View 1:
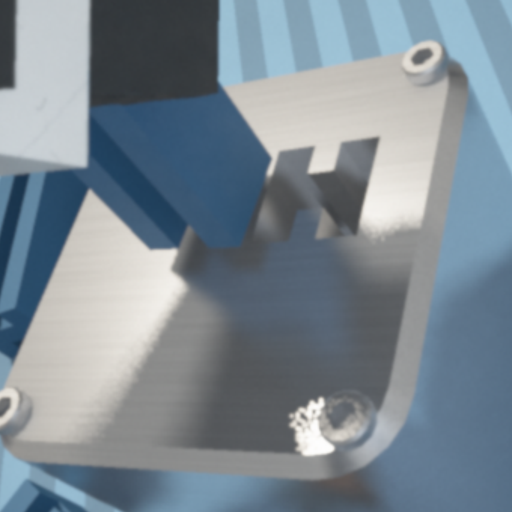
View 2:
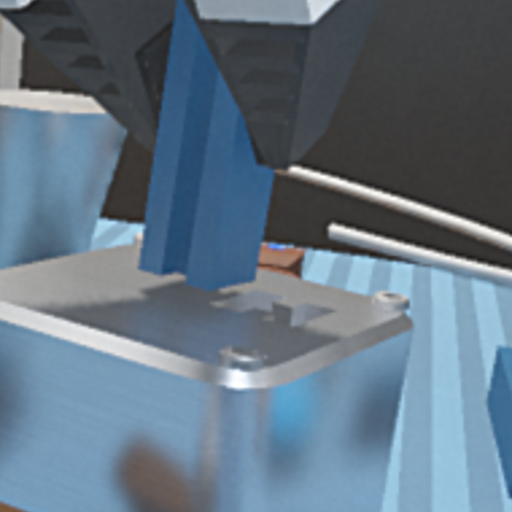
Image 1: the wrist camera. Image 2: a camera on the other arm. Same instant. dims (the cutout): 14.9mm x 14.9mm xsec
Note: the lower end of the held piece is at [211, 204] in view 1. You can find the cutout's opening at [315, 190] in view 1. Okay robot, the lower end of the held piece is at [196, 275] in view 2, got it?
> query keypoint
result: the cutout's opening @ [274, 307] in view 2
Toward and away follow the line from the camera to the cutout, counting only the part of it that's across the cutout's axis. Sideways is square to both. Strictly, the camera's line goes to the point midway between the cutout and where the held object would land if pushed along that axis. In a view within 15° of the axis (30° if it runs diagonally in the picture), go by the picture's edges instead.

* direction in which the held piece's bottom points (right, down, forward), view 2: [-0.14, 0.95, 0.29]
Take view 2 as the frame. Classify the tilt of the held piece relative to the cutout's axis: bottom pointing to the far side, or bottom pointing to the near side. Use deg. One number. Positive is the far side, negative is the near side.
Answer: -0.9
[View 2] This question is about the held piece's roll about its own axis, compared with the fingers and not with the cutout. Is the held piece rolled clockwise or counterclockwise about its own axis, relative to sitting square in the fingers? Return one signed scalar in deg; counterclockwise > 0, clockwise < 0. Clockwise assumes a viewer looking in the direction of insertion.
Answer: 4.4
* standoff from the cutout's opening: 2.6 mm
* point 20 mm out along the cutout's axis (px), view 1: [231, 78]
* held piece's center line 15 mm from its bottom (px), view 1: [145, 124]
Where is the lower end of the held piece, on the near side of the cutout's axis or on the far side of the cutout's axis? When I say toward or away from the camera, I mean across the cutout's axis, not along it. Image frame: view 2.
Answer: far side
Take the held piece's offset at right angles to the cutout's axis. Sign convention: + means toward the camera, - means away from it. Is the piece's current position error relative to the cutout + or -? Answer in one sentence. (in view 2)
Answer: The error is -.
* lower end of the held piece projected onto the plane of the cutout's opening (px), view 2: [194, 290]
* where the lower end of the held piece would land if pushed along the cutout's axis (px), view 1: [222, 215]
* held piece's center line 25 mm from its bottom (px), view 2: [221, 121]
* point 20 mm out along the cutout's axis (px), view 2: [291, 183]
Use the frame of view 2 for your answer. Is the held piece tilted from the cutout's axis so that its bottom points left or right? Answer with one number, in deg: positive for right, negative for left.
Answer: -2.2
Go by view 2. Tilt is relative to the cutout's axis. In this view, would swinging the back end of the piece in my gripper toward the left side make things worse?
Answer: No
